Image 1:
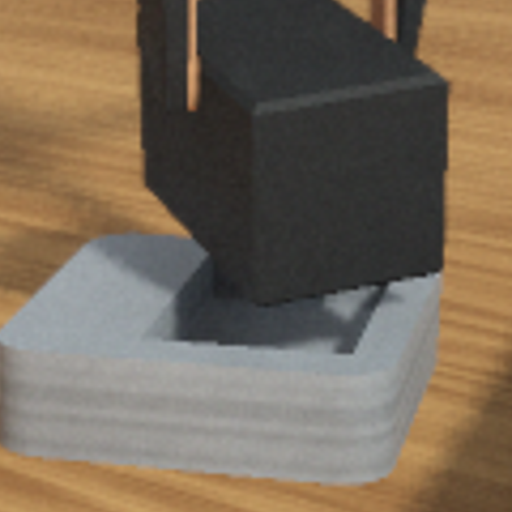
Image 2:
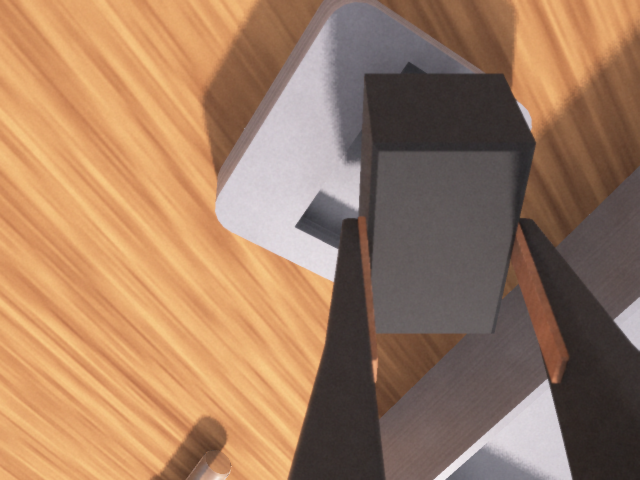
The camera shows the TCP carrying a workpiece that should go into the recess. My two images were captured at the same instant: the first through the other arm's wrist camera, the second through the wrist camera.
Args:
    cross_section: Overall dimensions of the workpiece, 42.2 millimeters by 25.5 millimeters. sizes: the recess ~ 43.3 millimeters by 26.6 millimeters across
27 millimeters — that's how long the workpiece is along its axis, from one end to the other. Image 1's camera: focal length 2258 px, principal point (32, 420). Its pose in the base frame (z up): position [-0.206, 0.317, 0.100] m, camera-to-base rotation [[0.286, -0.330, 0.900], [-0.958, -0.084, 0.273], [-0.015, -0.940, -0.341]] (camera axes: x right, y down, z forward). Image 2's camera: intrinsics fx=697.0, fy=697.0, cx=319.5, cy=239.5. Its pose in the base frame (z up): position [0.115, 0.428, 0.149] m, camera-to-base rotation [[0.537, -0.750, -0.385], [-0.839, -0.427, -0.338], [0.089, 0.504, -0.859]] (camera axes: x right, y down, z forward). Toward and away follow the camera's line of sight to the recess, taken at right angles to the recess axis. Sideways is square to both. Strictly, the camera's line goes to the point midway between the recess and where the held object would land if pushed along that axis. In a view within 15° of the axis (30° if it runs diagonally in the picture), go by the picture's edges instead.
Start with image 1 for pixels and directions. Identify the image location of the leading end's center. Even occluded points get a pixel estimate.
(286, 231)

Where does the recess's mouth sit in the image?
(277, 297)

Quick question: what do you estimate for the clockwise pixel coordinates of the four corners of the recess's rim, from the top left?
(214, 247), (401, 259), (352, 354), (139, 338)

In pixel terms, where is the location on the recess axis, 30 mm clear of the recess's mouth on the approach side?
(282, 71)

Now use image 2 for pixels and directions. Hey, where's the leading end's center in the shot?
(422, 168)

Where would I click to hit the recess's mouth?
(398, 177)

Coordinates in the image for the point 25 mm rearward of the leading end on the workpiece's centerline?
(439, 244)

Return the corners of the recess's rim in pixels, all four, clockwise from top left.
(408, 61), (508, 126), (390, 276), (294, 227)

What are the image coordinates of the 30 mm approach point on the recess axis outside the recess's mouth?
(429, 249)

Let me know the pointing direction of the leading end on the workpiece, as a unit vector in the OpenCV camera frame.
[0.00, -0.62, 0.79]

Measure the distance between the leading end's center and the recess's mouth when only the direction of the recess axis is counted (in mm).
7.3 mm

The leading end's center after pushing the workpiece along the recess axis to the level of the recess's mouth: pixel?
(415, 153)

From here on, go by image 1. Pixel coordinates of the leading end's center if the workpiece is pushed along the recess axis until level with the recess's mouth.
(284, 283)

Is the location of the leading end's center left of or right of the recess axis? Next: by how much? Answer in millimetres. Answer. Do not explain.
Right, 0.9 mm

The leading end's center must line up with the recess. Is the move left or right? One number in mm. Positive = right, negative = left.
-0.9

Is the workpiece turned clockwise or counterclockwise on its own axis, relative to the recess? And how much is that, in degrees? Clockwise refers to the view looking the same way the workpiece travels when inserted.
Counterclockwise, 33°

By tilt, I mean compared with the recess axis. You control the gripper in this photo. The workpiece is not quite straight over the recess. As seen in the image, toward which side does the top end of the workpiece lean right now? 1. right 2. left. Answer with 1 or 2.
2

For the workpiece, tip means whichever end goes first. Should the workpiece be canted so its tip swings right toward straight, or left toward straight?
Left

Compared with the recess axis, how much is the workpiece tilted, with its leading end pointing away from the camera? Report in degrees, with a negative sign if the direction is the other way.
9

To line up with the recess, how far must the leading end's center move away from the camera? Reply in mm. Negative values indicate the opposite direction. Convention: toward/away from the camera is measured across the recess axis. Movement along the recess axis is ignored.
-6.3

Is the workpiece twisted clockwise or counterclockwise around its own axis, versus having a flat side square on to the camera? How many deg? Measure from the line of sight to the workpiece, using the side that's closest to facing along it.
Counterclockwise, 22°
